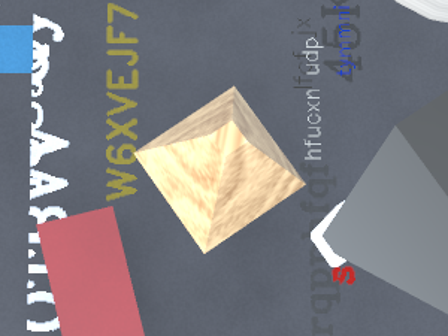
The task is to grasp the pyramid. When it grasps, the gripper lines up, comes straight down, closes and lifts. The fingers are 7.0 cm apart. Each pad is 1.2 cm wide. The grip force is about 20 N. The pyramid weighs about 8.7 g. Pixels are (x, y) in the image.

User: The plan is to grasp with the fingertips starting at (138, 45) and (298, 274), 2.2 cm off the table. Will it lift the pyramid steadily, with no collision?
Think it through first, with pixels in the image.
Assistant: Way in: clear.
The fingers overlap it by 1.0 cm from their tips.
Width at the pads: 1.3 cm
Once gripped, the pads press on it about 25° from head-on.
Weight: about 8.7 g
Center of mass: (222, 160), 0.3 cm horizontally from the middle of where it's gripped
The pads can hold that.
Answer: Yes
